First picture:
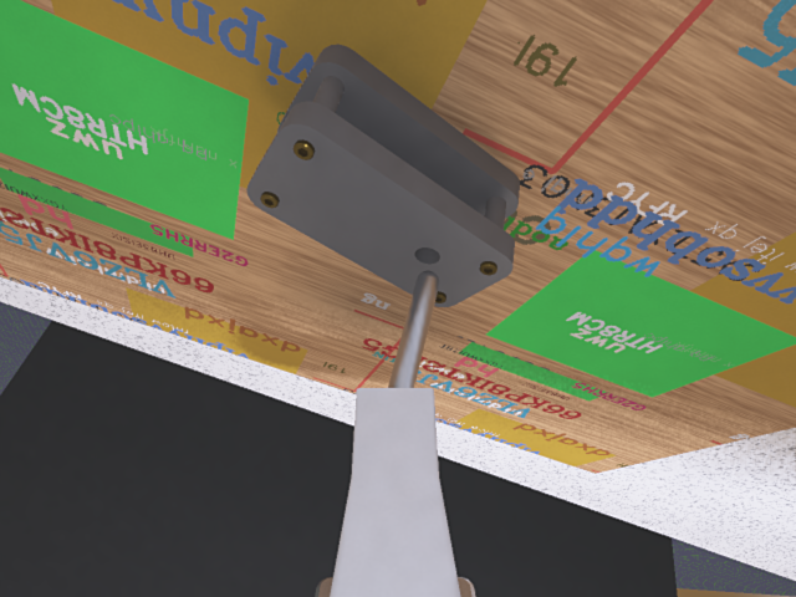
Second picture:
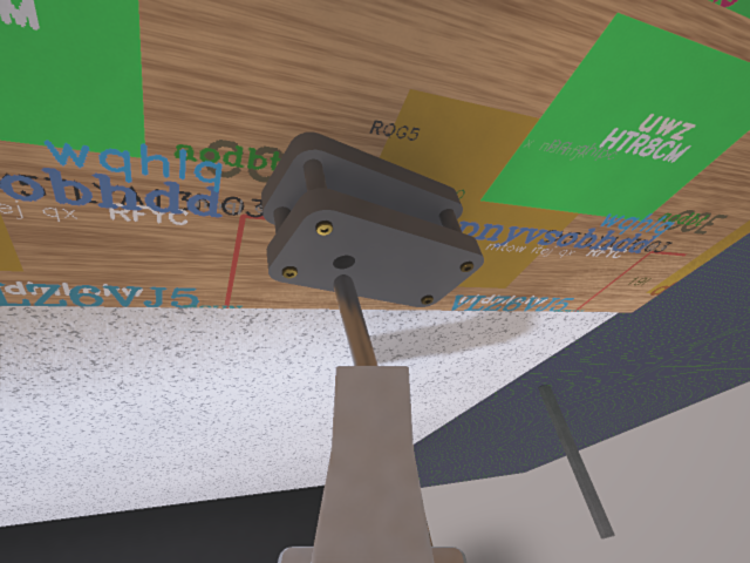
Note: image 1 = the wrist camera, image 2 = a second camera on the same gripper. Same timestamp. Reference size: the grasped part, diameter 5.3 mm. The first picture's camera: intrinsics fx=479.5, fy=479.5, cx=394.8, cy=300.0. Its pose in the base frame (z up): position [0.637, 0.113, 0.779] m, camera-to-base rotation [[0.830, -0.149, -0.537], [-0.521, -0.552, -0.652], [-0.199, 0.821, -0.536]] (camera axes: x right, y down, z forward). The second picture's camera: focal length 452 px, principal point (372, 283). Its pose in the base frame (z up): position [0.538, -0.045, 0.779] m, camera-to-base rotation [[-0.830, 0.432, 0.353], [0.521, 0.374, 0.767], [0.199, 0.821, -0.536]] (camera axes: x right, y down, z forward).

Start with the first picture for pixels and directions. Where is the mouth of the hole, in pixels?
(427, 255)

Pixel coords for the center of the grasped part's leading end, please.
(430, 272)

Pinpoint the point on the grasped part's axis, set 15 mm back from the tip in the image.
(415, 331)

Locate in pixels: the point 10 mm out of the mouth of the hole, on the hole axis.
(420, 290)

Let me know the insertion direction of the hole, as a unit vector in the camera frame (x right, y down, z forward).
[0.20, -0.82, 0.54]

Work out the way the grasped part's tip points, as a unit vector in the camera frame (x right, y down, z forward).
[0.25, -0.87, 0.43]

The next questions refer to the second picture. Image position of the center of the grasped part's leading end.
(341, 277)

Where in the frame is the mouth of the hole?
(344, 262)

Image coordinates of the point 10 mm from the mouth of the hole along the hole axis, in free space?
(350, 293)

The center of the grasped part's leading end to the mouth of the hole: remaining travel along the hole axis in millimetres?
5 mm

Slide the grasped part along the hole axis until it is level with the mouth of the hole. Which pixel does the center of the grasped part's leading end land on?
(338, 263)

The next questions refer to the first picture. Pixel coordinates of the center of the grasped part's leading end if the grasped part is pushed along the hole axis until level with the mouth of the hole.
(433, 256)

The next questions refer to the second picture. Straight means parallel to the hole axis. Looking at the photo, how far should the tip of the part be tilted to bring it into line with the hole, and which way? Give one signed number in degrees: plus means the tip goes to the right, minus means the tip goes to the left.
3°

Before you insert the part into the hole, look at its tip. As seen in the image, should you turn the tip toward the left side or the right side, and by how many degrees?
The right side, 3 degrees

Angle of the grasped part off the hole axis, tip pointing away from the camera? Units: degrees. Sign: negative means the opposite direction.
+6

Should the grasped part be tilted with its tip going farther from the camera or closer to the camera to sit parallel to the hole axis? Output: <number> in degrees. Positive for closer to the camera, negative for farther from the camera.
+6

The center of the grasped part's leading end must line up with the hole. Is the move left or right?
right

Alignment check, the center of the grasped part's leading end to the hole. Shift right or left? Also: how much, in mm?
1 mm right

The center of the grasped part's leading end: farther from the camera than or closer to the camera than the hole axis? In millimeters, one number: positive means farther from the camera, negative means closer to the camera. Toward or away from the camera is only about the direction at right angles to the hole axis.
0

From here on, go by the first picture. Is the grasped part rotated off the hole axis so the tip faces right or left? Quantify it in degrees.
2° right

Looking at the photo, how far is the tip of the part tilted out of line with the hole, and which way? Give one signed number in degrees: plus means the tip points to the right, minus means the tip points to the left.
2°
